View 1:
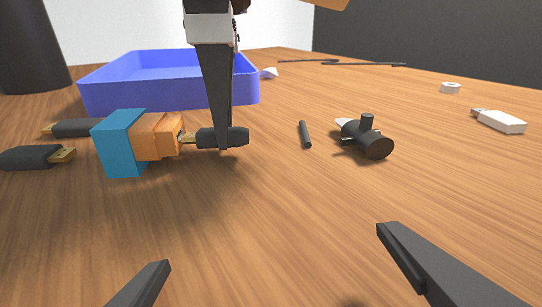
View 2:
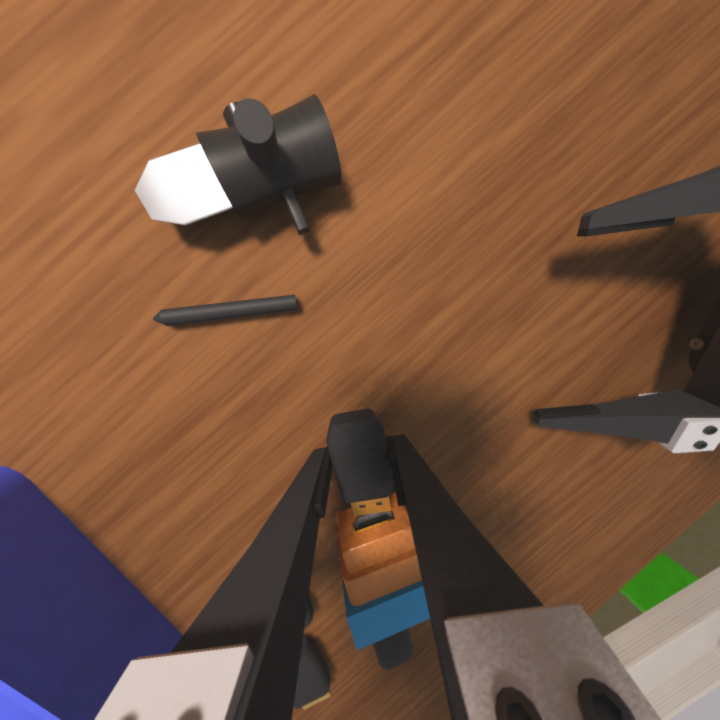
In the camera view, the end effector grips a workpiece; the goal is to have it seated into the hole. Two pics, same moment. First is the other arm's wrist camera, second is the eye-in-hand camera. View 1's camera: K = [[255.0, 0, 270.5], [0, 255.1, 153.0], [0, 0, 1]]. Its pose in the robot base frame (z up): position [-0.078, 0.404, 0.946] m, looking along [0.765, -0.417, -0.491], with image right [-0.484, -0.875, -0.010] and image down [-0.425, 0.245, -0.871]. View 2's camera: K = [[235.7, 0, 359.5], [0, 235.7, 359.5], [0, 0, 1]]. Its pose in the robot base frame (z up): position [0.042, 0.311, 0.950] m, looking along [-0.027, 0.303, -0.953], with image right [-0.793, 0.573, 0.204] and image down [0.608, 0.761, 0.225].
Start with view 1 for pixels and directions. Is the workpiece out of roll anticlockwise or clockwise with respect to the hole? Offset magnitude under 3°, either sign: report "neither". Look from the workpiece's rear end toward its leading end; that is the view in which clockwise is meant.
Clockwise
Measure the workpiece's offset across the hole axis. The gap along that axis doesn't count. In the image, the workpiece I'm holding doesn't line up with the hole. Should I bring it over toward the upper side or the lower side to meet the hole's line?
upper
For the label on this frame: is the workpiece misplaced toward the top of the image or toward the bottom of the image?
Bottom
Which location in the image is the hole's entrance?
(180, 134)
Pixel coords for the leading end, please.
(183, 138)
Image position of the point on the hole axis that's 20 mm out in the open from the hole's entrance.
(213, 133)
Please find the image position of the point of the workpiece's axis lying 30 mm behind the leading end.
(233, 136)
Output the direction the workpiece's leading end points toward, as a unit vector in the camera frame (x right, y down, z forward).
[-1.00, 0.05, -0.06]
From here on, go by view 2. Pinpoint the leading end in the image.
(372, 508)
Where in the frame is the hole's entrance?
(372, 518)
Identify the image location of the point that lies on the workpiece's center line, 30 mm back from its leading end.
(356, 440)
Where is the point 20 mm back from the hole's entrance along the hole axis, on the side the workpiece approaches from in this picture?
(362, 474)
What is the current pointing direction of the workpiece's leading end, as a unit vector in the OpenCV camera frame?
[0.19, 0.94, 0.26]
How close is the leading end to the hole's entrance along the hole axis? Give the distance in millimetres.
1.8 mm
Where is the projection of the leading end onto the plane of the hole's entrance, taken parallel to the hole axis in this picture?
(373, 512)
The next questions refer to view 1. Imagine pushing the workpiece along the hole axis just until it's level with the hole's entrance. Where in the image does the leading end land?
(180, 138)
